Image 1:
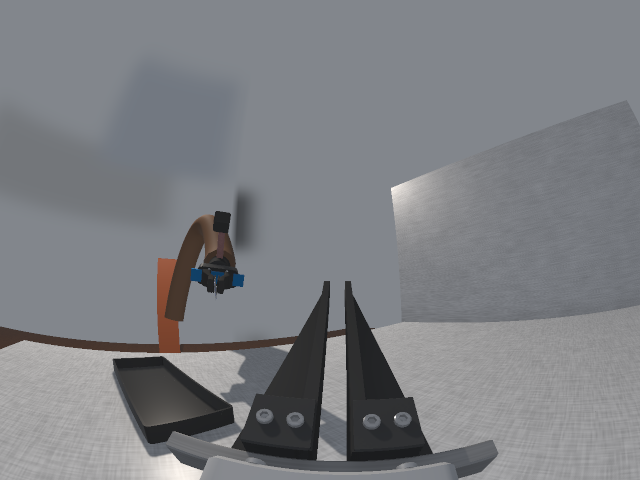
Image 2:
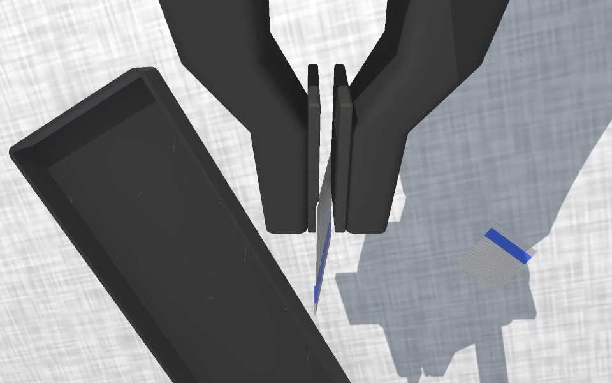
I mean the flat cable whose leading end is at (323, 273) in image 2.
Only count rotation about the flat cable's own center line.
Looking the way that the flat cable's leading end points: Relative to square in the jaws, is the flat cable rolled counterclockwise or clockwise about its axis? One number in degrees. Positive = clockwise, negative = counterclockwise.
10
